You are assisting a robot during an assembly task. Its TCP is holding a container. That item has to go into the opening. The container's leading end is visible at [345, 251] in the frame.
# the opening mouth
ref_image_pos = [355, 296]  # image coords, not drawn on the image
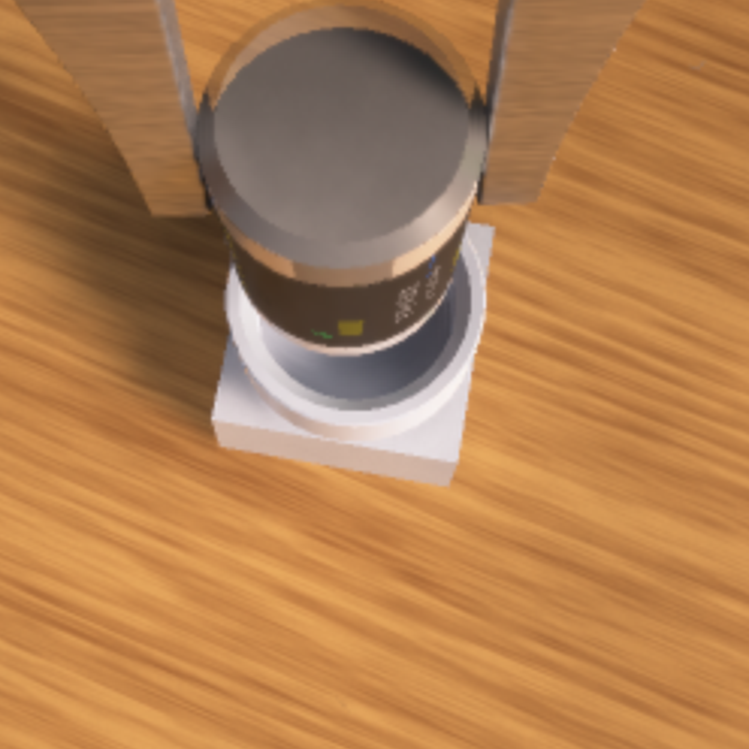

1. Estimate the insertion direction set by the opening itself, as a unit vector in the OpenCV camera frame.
[0.03, 0.23, 0.97]
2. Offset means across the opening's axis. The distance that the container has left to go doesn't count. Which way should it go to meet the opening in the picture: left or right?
Right
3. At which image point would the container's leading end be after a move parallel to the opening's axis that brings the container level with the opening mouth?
[346, 288]
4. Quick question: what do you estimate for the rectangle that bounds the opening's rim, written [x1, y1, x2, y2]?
[253, 199, 457, 397]
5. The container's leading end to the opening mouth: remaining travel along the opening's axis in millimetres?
Can't tell exactly when looking along the axis: roughly 4 to 23 mm. A side view would help.
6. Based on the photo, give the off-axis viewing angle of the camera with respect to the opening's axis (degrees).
14.9
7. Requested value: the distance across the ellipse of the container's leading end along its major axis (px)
188
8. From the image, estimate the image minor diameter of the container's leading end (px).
179
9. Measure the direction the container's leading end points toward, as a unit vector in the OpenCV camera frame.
[0.03, 0.23, 0.97]
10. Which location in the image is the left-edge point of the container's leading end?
[251, 253]
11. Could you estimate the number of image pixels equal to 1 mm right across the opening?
6.8
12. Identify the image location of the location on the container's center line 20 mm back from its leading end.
[343, 201]
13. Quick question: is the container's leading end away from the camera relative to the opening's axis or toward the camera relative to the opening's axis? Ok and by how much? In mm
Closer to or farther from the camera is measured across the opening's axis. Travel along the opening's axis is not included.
1.3 mm away
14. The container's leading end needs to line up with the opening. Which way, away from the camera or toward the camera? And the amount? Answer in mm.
1.3 mm toward
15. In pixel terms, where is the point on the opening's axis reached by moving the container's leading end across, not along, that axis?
[354, 260]
